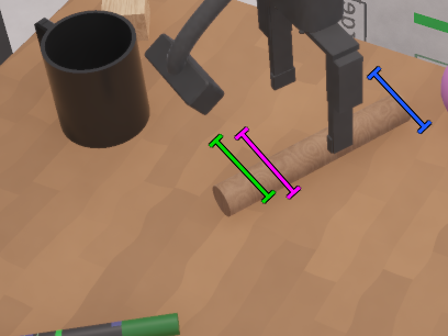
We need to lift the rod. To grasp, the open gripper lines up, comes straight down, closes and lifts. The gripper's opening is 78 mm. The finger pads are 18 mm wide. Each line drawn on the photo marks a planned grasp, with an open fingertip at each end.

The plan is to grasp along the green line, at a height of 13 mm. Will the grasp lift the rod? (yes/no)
yes
